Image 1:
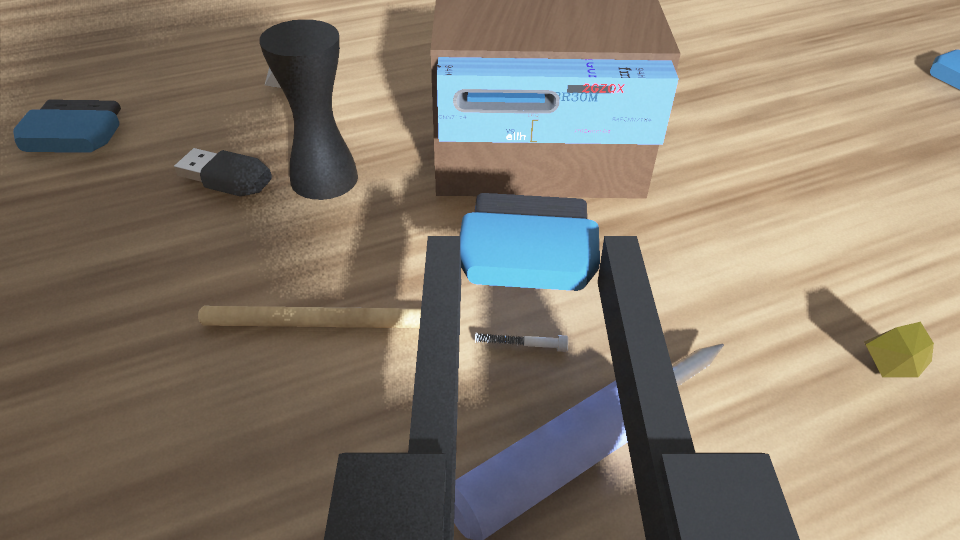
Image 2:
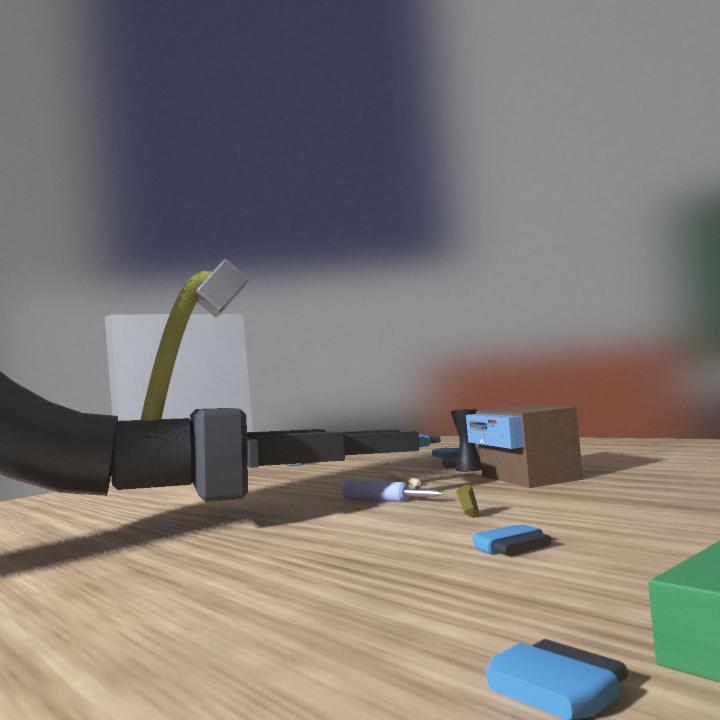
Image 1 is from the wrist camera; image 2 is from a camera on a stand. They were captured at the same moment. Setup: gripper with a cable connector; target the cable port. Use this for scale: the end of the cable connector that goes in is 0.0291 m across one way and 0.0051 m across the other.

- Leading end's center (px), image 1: (531, 202)
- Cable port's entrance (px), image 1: (506, 101)
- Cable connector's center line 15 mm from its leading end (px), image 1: (528, 241)
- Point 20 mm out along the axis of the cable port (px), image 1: (508, 139)
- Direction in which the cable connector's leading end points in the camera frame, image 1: [0.09, -0.71, 0.69]
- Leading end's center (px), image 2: (434, 438)
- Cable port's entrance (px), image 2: (478, 425)
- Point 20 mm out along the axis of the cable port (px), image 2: (456, 428)
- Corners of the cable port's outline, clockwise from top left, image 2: (469, 421), (486, 423), (487, 430), (470, 428)
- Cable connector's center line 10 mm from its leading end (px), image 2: (422, 439)
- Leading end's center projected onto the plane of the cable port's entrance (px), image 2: (482, 432)
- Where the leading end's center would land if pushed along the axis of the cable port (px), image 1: (524, 115)

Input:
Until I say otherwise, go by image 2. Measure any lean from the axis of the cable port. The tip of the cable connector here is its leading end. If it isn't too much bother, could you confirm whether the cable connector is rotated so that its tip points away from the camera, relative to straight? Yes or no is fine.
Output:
No

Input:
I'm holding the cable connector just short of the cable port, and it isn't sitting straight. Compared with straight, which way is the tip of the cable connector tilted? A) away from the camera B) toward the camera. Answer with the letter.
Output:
B

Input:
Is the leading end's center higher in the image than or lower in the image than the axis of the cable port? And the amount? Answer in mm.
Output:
5.4 mm lower

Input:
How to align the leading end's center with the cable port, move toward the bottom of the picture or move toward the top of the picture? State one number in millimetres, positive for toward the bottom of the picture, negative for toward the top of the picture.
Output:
-5.4

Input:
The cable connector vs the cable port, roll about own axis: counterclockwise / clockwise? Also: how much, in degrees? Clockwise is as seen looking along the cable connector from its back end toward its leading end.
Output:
1 deg counterclockwise

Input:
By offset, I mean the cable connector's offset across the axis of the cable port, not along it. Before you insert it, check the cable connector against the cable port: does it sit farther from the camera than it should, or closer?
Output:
Closer

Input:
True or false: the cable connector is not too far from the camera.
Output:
True

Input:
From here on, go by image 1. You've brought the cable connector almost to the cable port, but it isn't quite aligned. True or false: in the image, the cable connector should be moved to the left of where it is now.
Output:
True

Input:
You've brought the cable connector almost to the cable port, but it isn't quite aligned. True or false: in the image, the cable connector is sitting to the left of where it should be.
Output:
False
